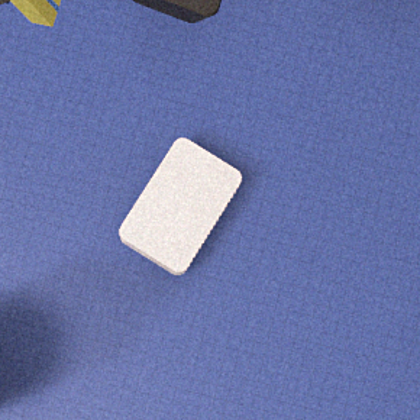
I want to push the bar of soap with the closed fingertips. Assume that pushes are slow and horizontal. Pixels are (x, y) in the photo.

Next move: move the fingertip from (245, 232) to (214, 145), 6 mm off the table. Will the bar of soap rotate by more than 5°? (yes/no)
yes
